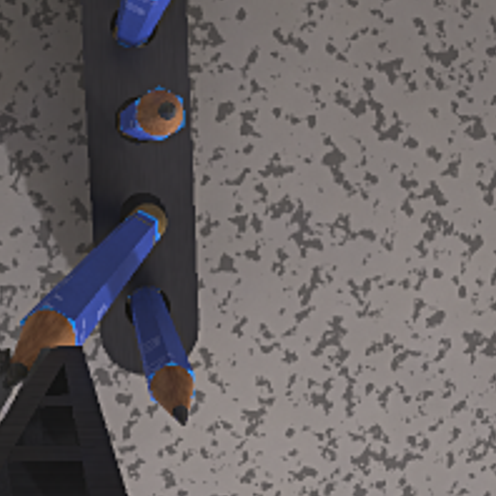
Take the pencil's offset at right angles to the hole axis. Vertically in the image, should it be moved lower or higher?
Higher
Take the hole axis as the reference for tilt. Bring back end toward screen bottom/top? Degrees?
Toward screen top, 4°
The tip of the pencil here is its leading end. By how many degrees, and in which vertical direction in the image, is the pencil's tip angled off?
4° up
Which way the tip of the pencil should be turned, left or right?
It should be turned to the left.
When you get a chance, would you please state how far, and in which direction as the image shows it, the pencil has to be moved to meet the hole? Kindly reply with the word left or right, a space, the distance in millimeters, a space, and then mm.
left 1 mm
